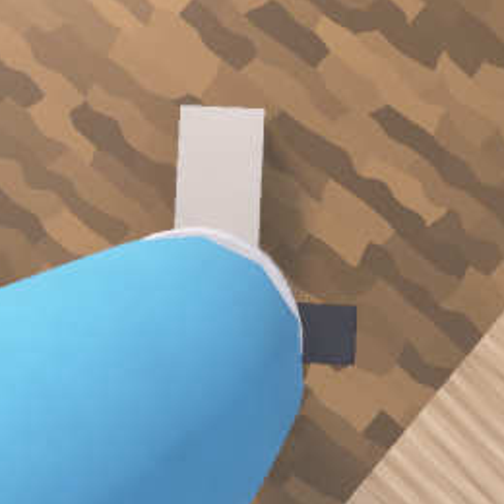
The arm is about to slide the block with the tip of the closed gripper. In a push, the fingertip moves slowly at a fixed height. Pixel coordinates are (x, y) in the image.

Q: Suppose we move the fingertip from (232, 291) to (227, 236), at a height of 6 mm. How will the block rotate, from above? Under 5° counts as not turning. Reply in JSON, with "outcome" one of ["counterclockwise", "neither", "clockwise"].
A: {"outcome": "neither"}
